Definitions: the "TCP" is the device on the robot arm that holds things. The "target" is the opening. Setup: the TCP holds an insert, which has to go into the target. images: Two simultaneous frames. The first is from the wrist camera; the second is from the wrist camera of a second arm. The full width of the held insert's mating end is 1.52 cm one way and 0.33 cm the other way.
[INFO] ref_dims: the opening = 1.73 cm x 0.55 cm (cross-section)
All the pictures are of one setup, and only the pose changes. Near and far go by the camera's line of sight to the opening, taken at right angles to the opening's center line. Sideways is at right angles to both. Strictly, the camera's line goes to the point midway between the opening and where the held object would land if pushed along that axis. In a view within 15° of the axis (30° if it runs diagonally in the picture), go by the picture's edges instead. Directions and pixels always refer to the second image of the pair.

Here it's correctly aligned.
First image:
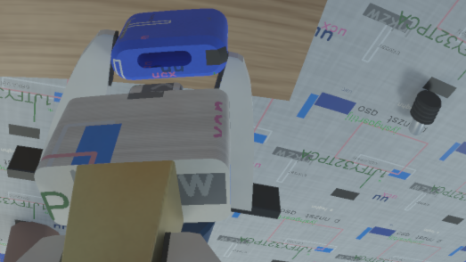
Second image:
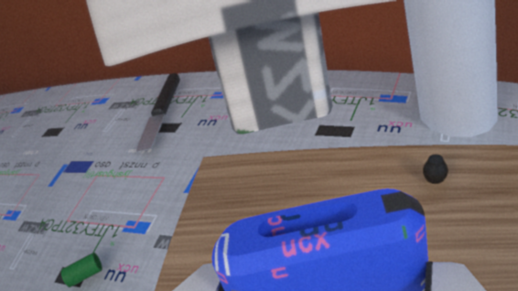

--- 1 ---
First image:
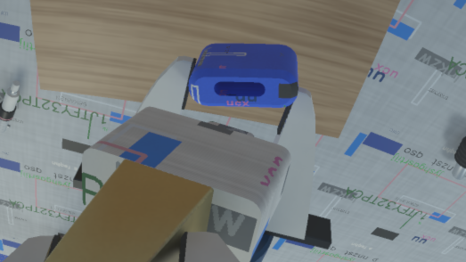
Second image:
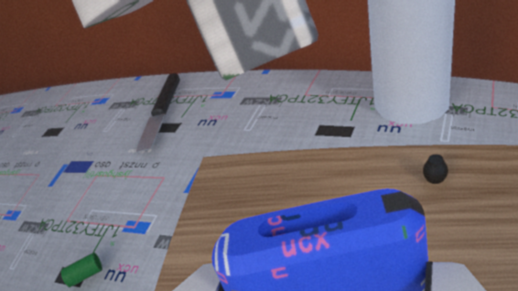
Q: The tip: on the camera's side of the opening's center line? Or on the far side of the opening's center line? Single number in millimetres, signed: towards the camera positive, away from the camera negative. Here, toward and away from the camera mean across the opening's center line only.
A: 0.0

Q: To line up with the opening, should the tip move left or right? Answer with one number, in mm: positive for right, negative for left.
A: 0.0

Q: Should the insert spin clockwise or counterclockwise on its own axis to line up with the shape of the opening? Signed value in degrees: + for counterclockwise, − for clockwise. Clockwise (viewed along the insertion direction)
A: +10

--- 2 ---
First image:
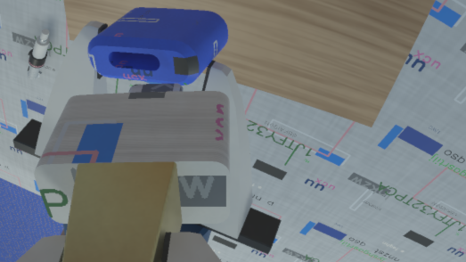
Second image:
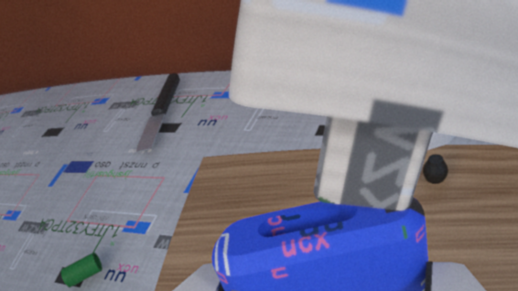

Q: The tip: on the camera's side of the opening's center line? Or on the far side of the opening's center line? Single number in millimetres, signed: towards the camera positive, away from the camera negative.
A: +5.7

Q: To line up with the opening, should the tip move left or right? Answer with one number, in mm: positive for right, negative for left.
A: -9.3

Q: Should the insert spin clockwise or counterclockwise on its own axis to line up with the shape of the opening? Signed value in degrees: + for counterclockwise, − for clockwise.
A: +2

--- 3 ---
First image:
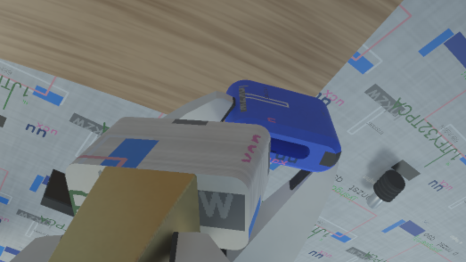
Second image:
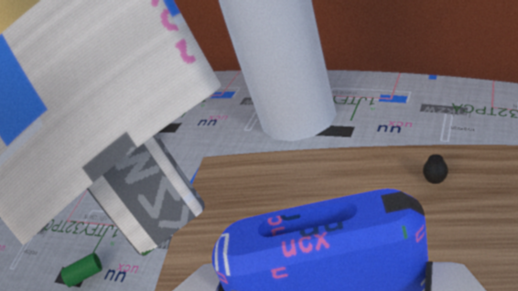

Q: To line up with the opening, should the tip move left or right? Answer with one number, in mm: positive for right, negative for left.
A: +22.6

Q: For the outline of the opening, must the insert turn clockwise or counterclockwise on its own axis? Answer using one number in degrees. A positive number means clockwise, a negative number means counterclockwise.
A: +18

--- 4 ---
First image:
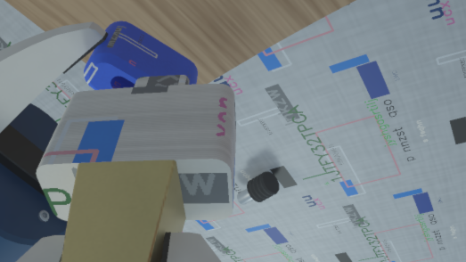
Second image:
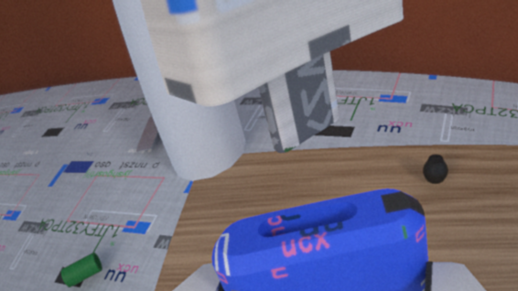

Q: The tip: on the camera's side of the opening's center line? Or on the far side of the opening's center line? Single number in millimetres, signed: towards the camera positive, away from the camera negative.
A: -13.5

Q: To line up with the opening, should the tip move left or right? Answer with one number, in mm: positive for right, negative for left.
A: -3.6

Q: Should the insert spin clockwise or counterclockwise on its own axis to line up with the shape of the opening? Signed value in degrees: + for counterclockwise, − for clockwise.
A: -40
